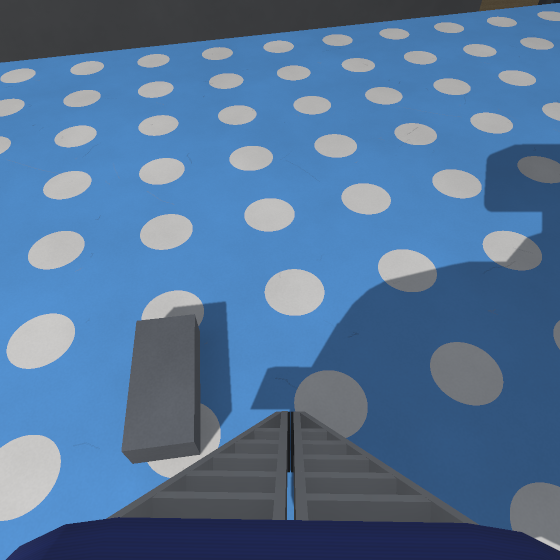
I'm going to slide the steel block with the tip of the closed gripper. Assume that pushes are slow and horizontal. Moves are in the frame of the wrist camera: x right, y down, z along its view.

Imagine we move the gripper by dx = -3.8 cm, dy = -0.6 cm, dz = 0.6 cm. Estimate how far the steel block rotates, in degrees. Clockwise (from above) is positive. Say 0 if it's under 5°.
30

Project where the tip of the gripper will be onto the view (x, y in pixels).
[177, 404]
